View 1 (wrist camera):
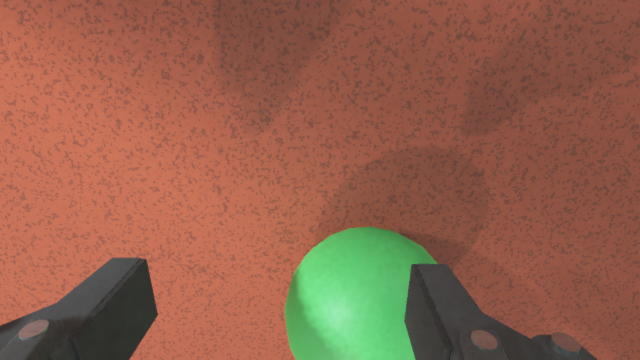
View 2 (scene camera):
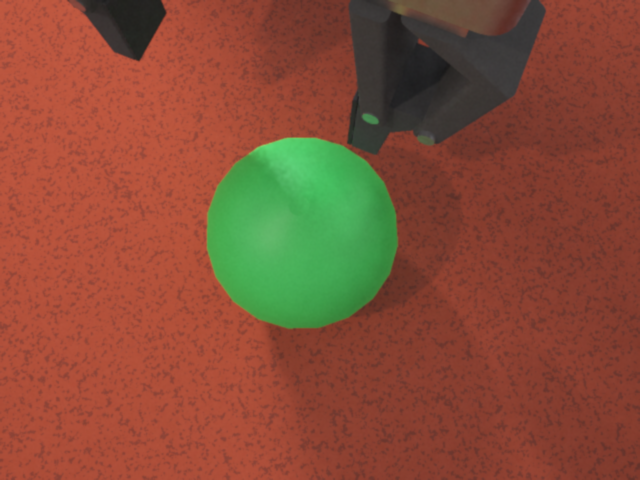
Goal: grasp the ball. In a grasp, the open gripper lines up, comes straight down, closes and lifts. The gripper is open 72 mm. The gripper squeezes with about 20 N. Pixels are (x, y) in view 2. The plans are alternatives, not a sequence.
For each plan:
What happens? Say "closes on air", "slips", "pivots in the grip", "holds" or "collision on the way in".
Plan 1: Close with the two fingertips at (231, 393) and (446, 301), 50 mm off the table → closes on air
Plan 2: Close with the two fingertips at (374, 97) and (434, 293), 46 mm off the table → slips
